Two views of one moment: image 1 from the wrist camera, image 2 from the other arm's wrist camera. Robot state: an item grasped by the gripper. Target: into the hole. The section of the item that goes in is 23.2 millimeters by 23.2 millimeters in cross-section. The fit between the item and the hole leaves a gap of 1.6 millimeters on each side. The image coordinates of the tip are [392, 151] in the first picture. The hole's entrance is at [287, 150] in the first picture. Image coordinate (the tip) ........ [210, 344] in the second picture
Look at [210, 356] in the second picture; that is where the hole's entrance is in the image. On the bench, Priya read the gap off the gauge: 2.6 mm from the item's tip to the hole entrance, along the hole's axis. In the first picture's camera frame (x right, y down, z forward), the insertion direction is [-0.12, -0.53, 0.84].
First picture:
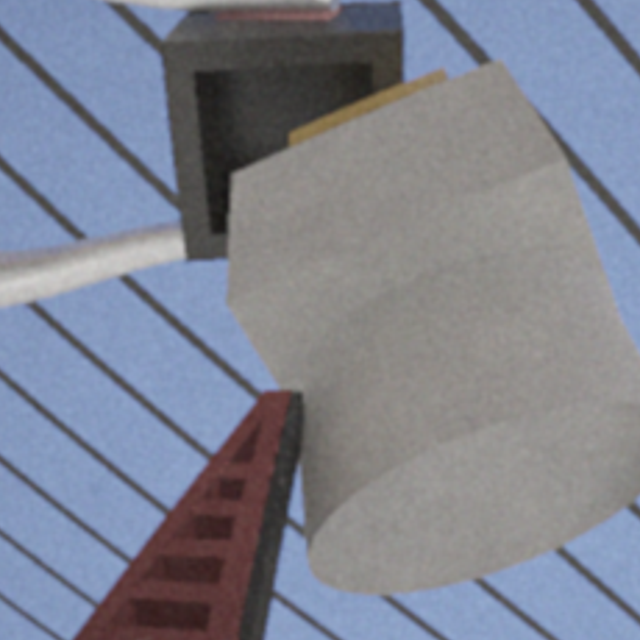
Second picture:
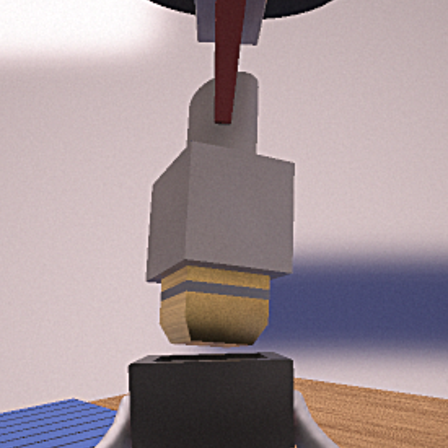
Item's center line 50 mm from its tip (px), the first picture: [446, 342]
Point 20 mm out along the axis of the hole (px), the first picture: [275, 201]
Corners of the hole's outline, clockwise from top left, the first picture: [193, 71], [372, 61], [378, 226], [210, 235]
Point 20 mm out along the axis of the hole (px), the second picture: [208, 275]
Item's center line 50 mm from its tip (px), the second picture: [218, 172]
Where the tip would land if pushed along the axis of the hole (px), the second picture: [210, 353]
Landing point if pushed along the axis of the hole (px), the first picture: [392, 146]

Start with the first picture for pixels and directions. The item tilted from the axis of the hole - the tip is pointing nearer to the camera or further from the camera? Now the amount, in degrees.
Nearer, 3°

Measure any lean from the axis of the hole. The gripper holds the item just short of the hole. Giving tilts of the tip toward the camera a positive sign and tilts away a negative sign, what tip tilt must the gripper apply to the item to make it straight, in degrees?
-3°

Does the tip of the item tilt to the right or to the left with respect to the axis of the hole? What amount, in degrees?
Left, 6°

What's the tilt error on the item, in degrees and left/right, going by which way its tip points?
6° left

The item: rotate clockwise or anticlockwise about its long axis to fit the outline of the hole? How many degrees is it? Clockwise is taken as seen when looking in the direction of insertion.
Clockwise, 21°

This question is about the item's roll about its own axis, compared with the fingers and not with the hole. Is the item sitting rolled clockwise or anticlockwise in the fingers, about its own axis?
Anticlockwise

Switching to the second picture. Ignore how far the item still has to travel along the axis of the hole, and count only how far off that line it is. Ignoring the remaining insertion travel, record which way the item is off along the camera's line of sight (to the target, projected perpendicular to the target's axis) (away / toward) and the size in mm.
Away, 15.8 mm

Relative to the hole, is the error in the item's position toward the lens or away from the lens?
Away from the lens
